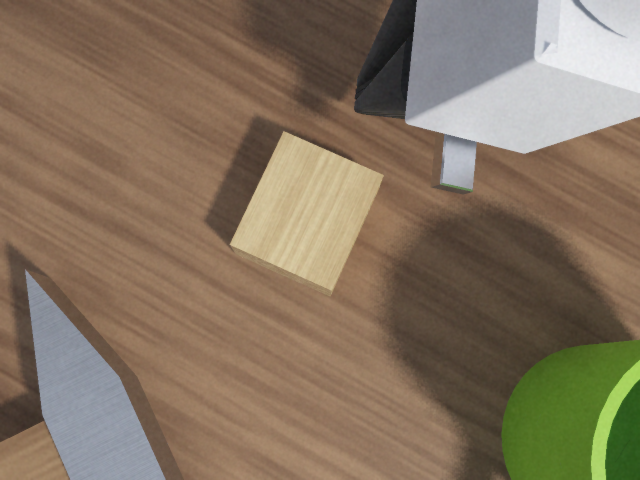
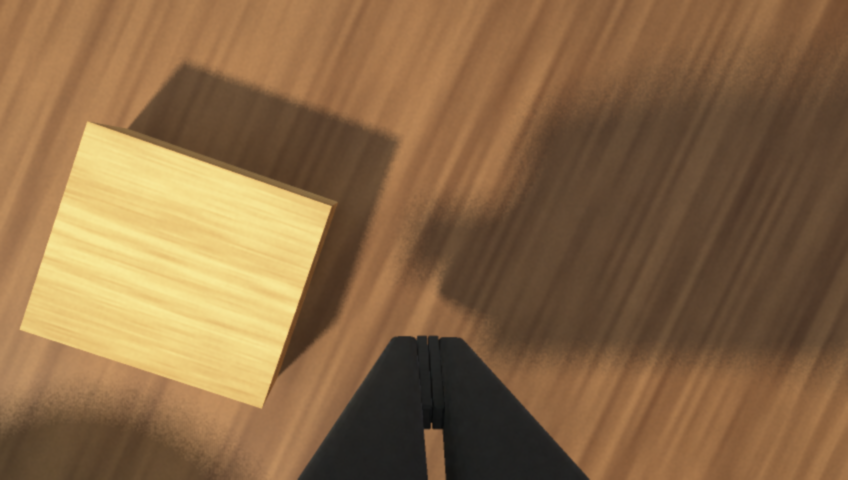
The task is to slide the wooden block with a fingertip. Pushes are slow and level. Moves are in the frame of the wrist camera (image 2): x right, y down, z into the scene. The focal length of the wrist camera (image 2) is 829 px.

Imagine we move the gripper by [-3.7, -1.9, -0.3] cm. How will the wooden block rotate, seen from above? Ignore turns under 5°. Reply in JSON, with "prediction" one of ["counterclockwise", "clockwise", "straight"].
{"prediction": "counterclockwise"}

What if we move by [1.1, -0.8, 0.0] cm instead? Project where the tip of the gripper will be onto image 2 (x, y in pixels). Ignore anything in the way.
[483, 304]

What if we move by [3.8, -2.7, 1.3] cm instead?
[606, 207]

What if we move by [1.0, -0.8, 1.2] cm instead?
[475, 298]
